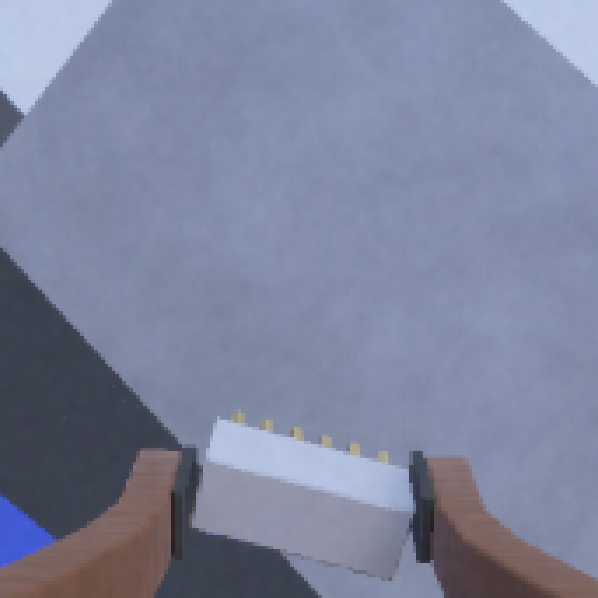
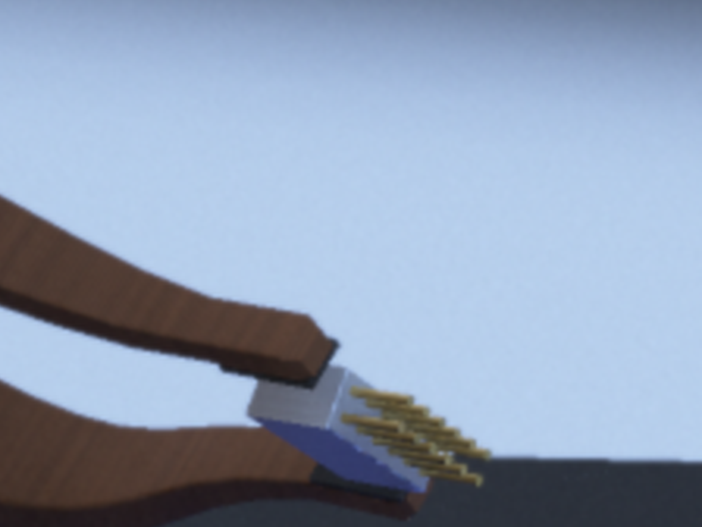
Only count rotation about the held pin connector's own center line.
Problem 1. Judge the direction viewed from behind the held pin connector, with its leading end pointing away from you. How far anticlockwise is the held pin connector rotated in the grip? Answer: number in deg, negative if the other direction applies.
-14.1
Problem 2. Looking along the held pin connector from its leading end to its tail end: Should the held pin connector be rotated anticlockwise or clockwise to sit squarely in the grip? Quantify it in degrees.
14.1° clockwise
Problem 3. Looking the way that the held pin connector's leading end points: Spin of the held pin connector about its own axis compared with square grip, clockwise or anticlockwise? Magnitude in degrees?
14.1° clockwise
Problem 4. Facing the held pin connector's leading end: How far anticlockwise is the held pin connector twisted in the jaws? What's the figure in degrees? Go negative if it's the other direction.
+14.1
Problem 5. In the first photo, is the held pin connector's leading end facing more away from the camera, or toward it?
away
